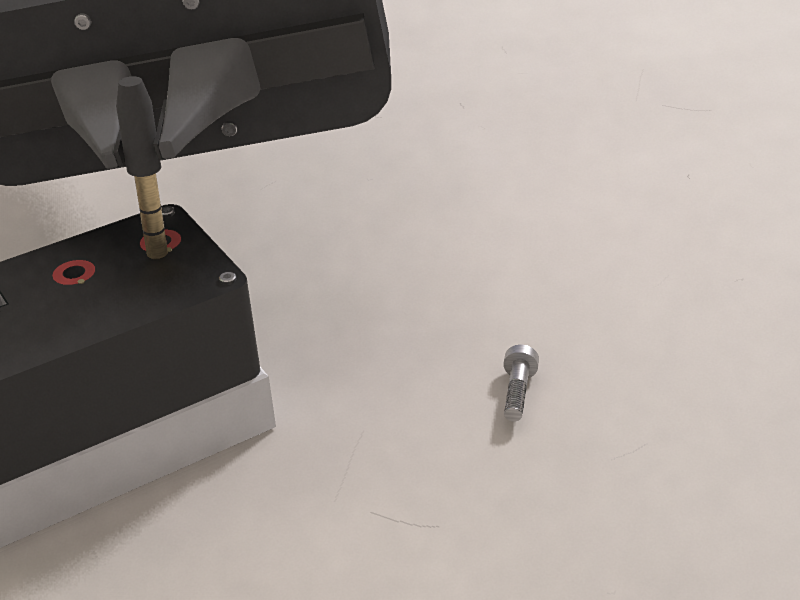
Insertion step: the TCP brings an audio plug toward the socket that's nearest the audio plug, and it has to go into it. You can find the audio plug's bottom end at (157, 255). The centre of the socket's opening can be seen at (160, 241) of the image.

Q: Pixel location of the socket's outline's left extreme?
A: (149, 243)
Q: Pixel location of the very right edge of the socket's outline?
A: (171, 239)
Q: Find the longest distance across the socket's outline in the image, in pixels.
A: 22
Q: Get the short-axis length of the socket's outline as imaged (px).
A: 12
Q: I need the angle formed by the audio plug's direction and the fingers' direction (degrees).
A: 88
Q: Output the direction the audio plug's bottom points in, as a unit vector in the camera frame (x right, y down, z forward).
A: [0.03, 0.82, 0.57]
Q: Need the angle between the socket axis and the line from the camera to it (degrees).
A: 57
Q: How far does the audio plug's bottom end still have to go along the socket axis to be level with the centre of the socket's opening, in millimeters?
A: 0 mm
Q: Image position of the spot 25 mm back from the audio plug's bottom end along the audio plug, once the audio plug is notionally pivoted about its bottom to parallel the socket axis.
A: (143, 185)
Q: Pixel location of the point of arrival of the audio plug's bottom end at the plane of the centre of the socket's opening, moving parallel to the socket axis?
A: (157, 256)
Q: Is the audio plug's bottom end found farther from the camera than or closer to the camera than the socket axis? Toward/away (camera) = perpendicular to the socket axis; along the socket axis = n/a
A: closer
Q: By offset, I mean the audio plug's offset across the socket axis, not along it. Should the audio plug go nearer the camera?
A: No
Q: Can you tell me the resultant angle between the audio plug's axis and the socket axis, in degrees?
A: 3
